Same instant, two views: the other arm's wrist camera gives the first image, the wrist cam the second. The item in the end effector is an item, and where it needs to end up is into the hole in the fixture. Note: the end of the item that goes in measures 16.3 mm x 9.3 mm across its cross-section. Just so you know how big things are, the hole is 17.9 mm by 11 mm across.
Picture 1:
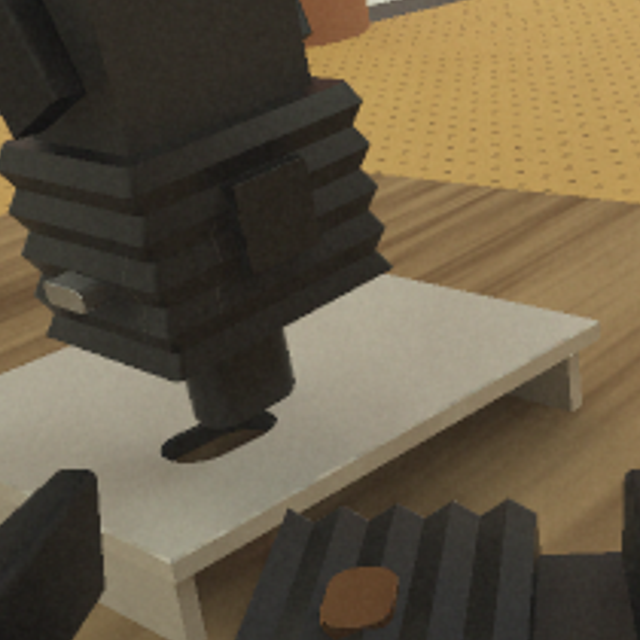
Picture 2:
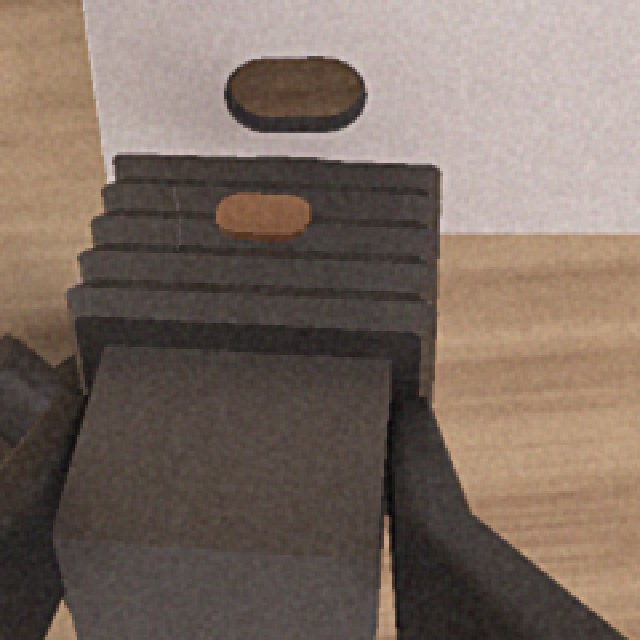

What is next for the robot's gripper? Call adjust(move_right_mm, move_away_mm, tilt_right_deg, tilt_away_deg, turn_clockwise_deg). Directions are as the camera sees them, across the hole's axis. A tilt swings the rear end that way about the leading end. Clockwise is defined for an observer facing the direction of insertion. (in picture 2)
adjust(-0.3, -8.9, 4, -1, -1)
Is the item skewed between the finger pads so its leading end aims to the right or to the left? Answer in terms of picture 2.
right
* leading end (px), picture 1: [246, 402]
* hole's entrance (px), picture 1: [219, 434]
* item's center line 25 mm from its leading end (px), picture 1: [207, 241]
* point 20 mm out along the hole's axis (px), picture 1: [196, 311]
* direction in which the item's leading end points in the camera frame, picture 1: [0.14, 0.88, 0.45]
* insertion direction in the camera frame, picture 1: [0.10, 0.91, 0.40]
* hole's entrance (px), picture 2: [295, 95]
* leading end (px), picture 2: [292, 184]
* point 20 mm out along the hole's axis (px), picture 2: [290, 184]
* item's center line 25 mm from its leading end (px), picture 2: [270, 310]
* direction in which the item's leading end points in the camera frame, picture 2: [0.07, -0.65, 0.75]
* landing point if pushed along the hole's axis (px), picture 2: [294, 150]
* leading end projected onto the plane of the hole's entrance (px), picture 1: [255, 450]
